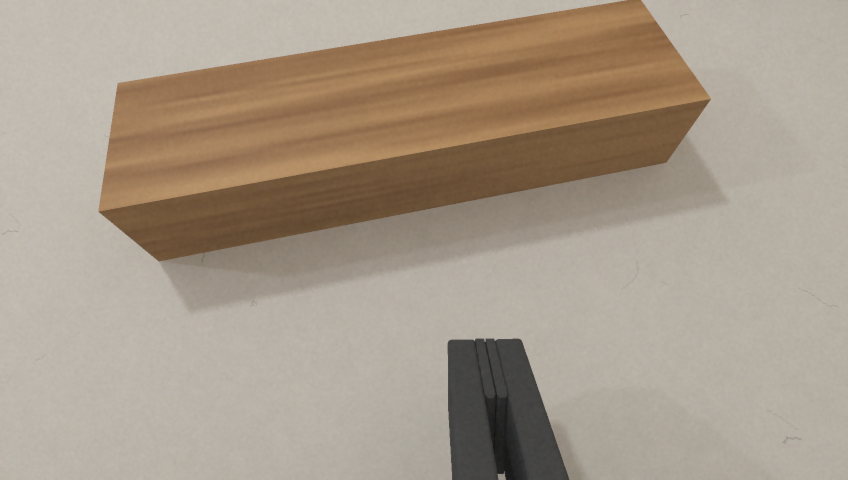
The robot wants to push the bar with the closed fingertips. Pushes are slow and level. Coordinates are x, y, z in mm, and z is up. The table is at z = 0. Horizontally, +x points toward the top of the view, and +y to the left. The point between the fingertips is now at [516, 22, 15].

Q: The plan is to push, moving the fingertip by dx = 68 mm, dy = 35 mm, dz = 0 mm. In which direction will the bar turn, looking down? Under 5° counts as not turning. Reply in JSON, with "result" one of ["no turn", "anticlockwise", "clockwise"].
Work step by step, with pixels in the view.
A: The push goes from [483, 373] to [338, 122].
In the view, it goes mostly up.
The center of mass is at [407, 125]. Projected to the push's height, it's at [407, 119].
The push's line passes left of the center of mass.
Pushing up, left of the center of mass, turns it clockwise.
Answer: {"result": "clockwise"}
